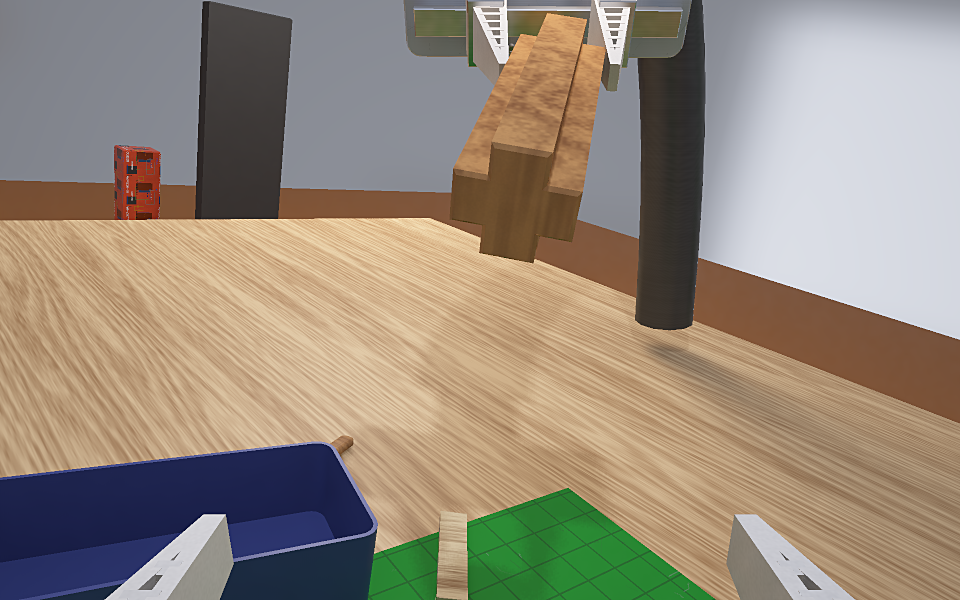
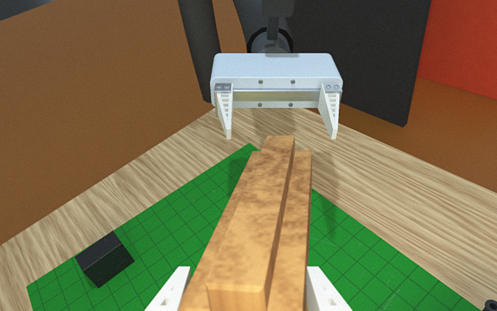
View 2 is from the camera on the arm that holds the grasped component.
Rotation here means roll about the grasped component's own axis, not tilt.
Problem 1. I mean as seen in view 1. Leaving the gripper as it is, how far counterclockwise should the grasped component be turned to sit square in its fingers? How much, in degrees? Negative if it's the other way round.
5

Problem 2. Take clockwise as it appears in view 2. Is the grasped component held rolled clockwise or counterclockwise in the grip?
Counterclockwise

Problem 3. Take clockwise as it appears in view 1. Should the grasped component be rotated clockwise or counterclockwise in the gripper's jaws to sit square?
Counterclockwise

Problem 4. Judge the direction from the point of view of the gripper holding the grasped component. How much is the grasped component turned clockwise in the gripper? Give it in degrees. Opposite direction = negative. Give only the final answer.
-5
